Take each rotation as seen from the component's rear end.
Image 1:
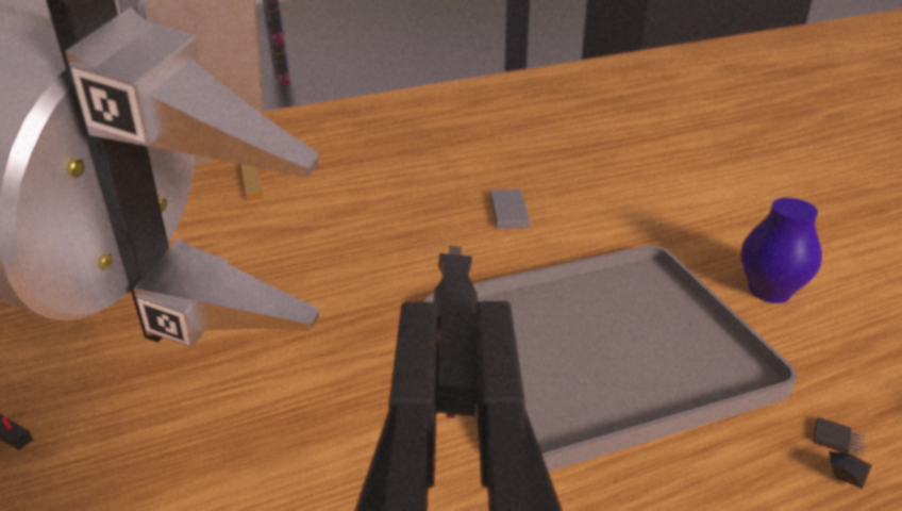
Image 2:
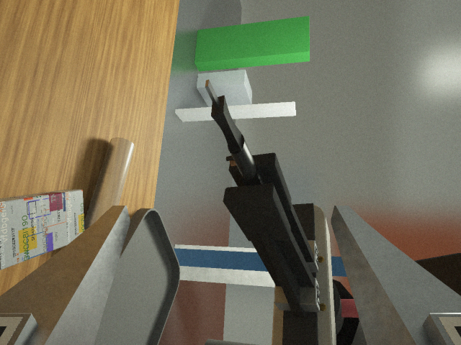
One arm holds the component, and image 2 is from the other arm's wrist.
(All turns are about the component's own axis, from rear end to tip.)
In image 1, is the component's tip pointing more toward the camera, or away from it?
away
